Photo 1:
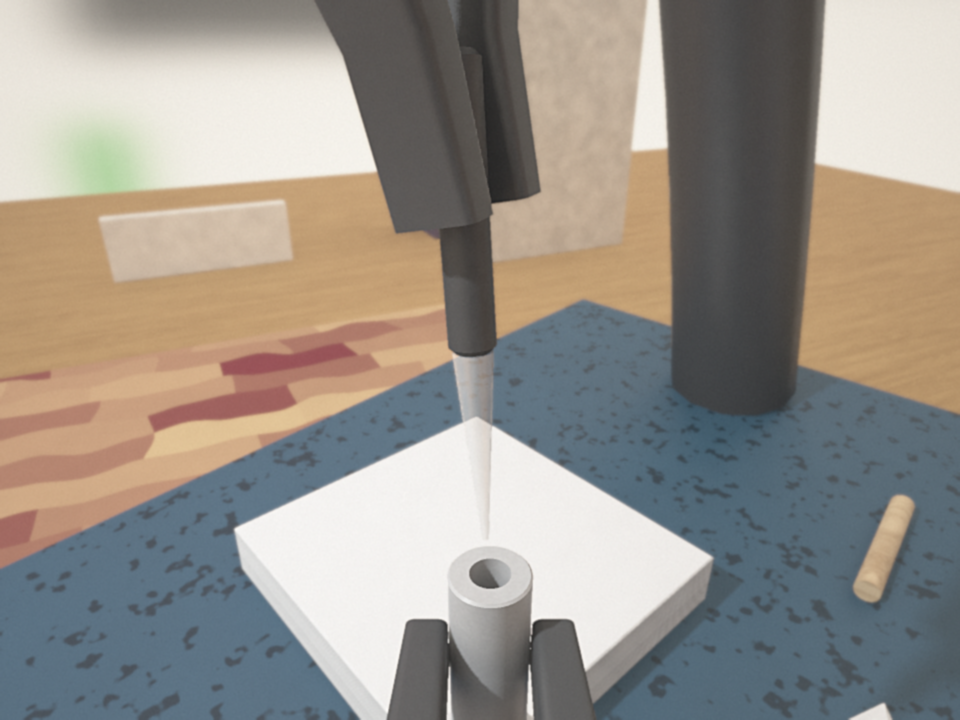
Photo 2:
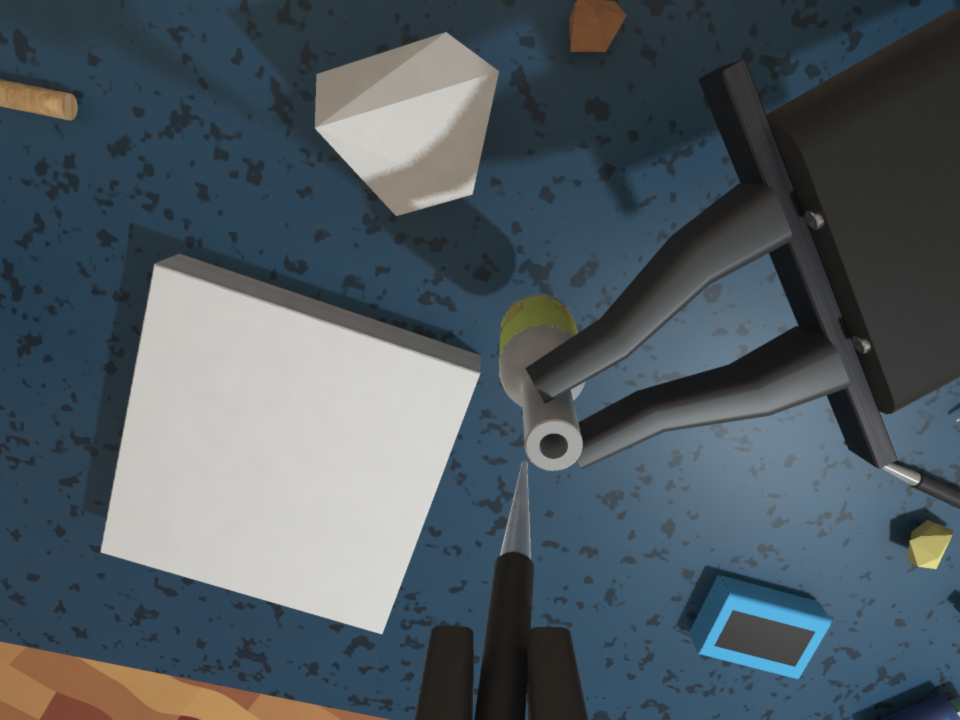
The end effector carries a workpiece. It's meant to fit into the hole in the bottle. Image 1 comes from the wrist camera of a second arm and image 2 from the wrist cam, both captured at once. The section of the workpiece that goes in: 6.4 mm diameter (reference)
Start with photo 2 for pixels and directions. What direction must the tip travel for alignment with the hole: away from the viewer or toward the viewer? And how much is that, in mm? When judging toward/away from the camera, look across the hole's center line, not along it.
Toward, 4 mm
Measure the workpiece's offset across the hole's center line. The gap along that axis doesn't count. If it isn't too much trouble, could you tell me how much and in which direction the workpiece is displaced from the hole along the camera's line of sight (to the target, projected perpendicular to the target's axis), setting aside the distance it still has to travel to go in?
4 mm away from the camera
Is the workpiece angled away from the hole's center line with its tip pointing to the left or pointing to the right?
Right
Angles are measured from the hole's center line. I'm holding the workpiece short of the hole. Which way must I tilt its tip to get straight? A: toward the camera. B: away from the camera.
B
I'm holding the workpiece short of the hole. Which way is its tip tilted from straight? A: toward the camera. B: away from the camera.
A
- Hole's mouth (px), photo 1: (490, 573)
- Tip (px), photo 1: (485, 538)
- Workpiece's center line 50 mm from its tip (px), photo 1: (465, 243)
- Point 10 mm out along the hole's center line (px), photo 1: (490, 523)
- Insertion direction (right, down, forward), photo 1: [0.00, 0.91, 0.42]
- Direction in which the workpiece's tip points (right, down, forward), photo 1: [0.06, 0.95, 0.31]
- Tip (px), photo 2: (524, 462)
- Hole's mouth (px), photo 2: (553, 446)
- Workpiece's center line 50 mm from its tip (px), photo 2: (508, 633)
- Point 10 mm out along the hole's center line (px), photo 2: (556, 467)
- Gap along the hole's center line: 0 mm
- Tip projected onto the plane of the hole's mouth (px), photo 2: (524, 462)
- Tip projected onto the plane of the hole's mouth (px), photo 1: (485, 539)
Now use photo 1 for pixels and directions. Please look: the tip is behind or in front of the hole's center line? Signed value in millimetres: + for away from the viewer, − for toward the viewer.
8
